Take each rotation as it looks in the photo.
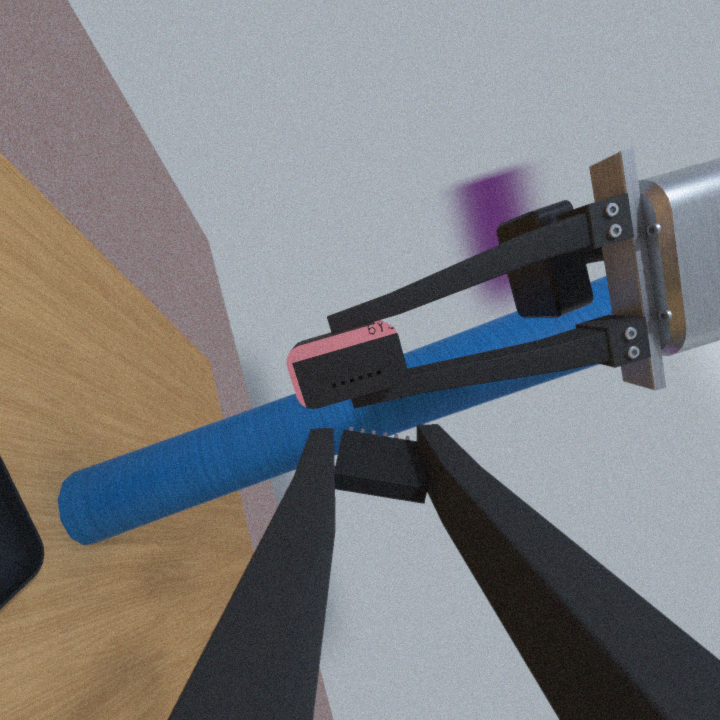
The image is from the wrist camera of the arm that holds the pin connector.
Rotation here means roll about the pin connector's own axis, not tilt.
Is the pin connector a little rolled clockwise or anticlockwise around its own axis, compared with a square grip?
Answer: clockwise
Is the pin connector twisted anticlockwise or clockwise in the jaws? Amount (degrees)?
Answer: clockwise, 9.1 degrees
